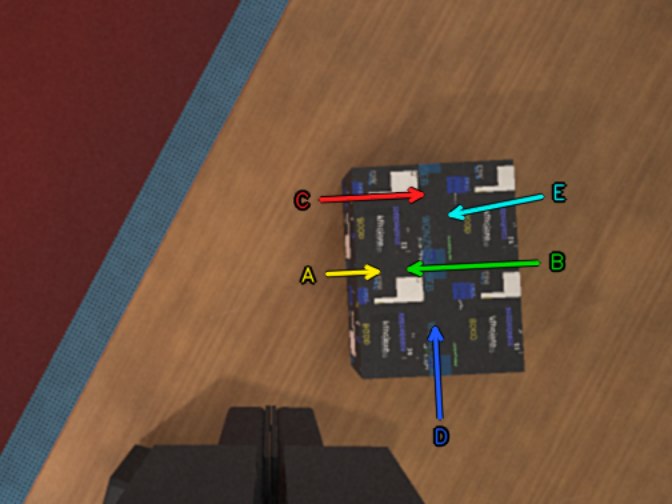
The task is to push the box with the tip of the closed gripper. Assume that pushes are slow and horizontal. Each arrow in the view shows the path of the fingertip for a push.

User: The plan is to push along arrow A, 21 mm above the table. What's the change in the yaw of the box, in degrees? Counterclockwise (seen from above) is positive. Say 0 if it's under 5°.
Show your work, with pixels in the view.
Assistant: The push goes from [327, 274] to [377, 271].
In the view, it goes mostly right.
The center of mass is at [426, 269].
The push's line passes through the center of mass.
Pushing right, through the center of mass, slides it with almost no turn.
Answer: 0
